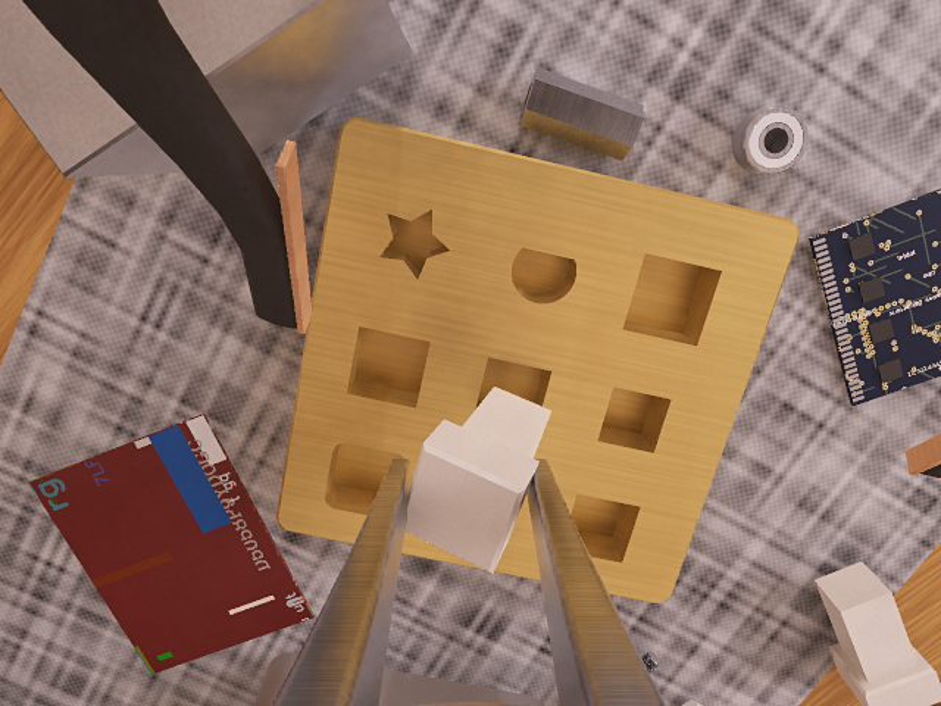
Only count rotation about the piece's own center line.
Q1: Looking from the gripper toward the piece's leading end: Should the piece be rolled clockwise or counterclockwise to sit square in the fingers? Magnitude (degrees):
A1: 16.8° counterclockwise

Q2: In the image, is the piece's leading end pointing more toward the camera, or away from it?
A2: Away
